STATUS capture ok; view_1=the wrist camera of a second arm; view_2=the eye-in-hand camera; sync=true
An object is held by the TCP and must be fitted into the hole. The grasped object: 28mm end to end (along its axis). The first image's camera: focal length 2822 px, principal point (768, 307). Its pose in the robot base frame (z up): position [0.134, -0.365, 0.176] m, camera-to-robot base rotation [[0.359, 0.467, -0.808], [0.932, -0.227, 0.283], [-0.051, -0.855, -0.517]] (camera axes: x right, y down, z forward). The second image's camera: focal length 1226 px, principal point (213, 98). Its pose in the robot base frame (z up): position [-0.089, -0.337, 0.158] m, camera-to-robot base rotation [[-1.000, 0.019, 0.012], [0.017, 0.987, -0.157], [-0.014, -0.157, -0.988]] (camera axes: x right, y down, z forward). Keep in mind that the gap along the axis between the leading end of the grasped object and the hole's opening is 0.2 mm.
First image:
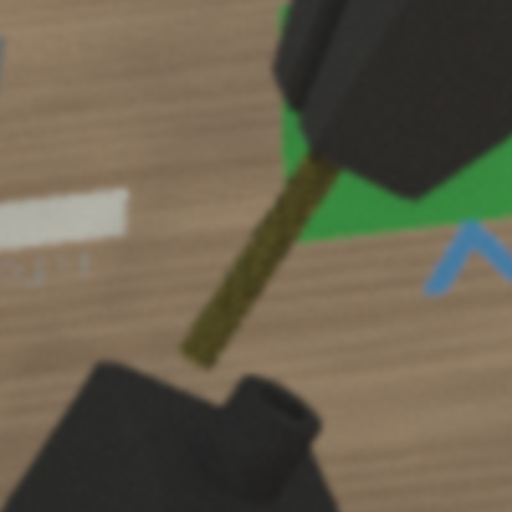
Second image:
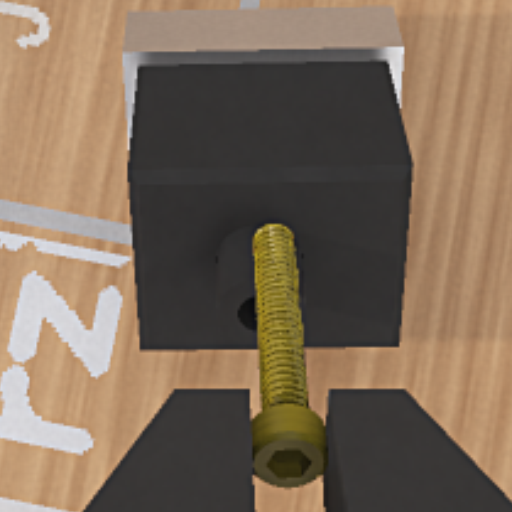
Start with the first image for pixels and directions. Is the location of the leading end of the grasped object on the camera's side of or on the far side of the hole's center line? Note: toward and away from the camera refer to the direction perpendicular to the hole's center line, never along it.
Camera's side

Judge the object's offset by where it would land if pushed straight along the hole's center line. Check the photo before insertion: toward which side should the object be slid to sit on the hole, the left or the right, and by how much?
The right, 9.0 mm
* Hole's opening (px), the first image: (282, 403)
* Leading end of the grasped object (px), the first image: (194, 358)
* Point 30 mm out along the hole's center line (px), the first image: (456, 144)
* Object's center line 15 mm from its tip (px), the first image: (280, 227)
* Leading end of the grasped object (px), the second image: (273, 239)
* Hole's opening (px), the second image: (261, 313)
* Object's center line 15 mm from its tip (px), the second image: (281, 348)
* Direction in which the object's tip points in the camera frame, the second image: [0.00, -0.52, 0.85]
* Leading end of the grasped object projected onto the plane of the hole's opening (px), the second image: (273, 238)
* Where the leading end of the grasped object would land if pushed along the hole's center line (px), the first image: (193, 359)
